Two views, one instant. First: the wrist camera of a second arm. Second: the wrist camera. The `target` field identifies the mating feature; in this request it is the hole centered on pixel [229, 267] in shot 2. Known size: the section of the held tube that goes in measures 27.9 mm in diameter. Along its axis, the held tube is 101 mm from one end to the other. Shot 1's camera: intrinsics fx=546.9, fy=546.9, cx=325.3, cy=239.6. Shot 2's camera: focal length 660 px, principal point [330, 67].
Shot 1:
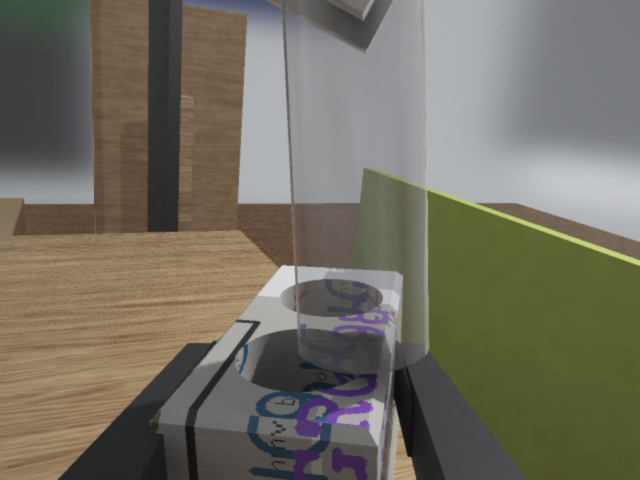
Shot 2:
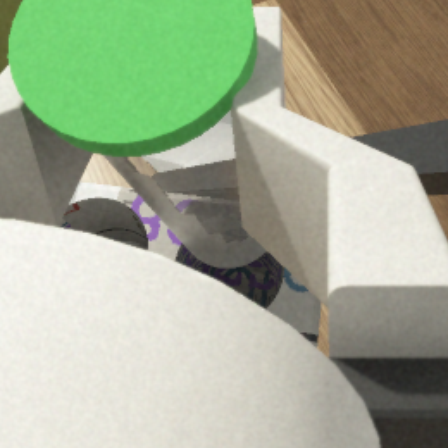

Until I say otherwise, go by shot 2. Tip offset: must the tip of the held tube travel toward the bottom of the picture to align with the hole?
Yes
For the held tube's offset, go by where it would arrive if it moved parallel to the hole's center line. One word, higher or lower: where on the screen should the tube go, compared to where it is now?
lower
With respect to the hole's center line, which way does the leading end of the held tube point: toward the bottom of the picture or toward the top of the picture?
Up
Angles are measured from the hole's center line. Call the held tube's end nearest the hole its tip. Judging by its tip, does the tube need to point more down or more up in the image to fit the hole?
down
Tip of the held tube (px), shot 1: [363, 351]
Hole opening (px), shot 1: [302, 356]
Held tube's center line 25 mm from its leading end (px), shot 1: [359, 236]
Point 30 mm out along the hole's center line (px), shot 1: [299, 222]
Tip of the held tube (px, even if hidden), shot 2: [231, 216]
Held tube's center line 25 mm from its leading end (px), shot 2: [217, 190]
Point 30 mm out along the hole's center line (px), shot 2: [226, 236]
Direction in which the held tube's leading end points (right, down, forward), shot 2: [0.00, 0.46, 0.89]
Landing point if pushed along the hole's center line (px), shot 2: [231, 218]
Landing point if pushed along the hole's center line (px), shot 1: [363, 357]
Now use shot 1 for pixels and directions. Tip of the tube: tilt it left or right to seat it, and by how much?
Left by 2°
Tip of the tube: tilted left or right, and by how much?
Right by 2°
